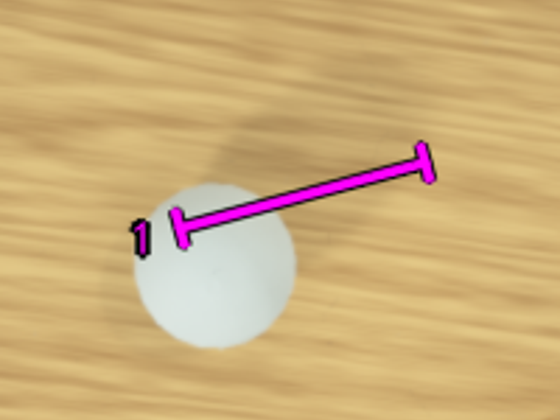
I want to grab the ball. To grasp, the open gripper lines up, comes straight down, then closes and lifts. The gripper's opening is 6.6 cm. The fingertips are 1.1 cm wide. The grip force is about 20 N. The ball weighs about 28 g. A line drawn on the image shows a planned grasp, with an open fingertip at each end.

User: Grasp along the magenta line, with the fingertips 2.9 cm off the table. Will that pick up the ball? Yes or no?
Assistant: No
